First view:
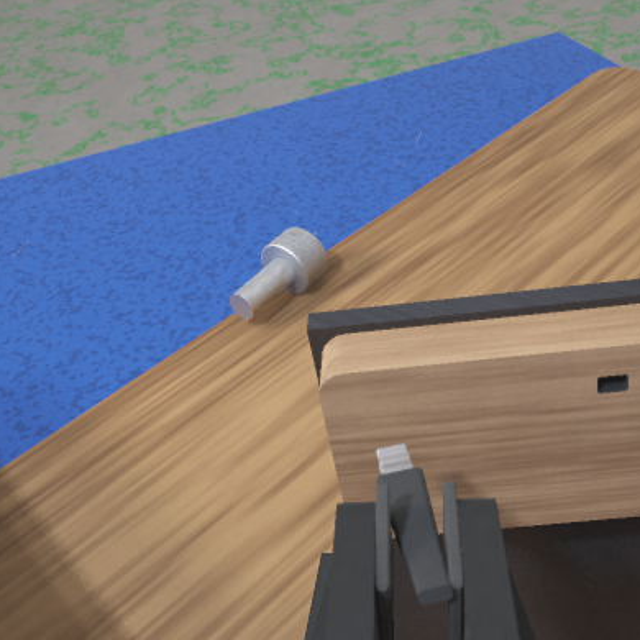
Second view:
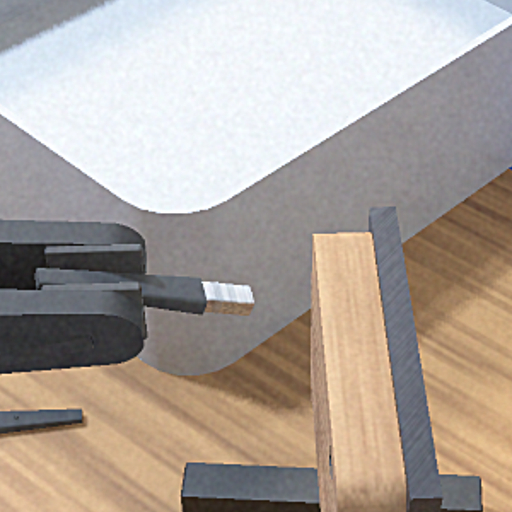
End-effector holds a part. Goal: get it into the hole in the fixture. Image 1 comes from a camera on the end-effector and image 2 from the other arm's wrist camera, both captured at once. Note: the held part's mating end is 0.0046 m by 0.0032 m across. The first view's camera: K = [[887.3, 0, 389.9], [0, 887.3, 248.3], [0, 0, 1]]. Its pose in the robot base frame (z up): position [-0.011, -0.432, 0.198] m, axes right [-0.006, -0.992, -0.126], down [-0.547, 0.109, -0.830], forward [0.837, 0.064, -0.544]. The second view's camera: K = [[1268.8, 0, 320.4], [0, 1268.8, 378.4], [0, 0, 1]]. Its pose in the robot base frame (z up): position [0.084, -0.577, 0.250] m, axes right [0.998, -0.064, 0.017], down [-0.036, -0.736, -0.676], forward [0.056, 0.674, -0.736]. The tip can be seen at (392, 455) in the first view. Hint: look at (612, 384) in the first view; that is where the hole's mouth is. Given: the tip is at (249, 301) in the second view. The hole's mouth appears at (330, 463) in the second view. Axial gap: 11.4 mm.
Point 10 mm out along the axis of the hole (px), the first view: (627, 428)
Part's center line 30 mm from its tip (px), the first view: (426, 564)
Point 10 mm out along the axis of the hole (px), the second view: (264, 465)
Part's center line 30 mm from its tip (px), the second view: (76, 283)
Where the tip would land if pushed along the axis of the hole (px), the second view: (316, 299)
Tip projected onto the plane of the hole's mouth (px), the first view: (392, 402)

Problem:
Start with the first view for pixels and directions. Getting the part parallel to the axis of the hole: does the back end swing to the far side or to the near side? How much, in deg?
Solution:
Far side, 20 degrees

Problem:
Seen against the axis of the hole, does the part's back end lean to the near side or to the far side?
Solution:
Near side

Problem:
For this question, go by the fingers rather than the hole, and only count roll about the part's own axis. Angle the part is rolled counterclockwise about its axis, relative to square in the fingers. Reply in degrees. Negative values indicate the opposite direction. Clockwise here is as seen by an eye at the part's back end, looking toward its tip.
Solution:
7

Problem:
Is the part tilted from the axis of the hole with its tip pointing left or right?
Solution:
Left

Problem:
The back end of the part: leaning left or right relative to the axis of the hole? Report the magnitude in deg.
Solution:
Right, 11 degrees

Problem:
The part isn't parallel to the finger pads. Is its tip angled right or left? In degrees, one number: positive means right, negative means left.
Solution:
-8

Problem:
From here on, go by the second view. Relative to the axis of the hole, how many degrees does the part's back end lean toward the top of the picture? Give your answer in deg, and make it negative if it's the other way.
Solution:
6

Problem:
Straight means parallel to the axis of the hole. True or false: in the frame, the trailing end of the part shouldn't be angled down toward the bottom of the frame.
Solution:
False
